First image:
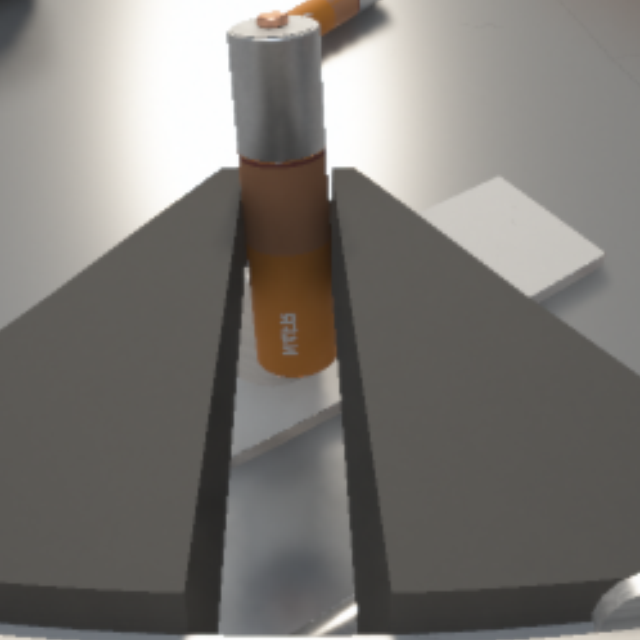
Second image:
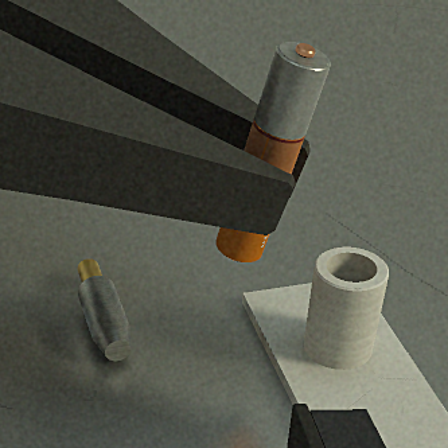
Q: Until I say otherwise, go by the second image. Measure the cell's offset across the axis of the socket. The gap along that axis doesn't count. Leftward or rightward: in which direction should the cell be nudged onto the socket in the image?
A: Rightward
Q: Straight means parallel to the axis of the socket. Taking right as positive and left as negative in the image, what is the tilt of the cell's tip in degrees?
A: -13°
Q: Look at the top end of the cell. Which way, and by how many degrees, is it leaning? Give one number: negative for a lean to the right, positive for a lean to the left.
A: -13°
